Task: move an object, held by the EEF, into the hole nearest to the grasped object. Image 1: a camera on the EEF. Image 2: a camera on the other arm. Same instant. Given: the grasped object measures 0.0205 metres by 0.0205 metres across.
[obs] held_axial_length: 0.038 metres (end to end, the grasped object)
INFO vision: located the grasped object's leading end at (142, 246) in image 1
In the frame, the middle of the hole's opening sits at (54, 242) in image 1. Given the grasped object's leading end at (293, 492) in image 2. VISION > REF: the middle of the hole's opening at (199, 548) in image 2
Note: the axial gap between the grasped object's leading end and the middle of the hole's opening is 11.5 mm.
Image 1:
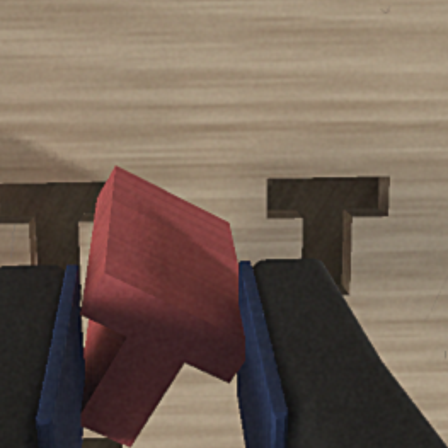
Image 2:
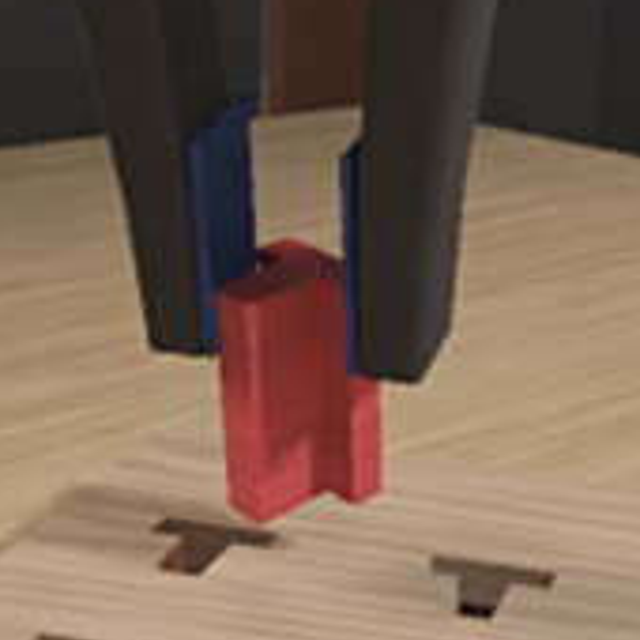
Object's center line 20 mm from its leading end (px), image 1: (142, 304)
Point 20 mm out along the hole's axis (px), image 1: (38, 271)
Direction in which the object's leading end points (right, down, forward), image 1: [-0.03, -0.42, 0.91]
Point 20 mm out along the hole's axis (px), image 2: (197, 434)
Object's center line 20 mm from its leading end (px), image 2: (287, 383)
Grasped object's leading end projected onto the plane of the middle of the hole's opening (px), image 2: (292, 557)
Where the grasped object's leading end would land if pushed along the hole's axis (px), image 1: (144, 231)

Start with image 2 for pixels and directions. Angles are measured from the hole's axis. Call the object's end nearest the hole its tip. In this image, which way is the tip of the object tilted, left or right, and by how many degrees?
Right, 3 degrees

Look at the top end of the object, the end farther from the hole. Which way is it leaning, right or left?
Left

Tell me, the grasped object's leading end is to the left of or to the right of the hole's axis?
Right

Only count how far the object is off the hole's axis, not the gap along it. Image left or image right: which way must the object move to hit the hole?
Image left

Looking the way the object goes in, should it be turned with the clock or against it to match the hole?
Against it

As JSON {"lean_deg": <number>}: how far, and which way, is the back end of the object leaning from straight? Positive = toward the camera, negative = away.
{"lean_deg": 11}

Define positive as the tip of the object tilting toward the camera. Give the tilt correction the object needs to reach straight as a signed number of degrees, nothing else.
11

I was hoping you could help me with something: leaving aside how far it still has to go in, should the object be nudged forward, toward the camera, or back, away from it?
back
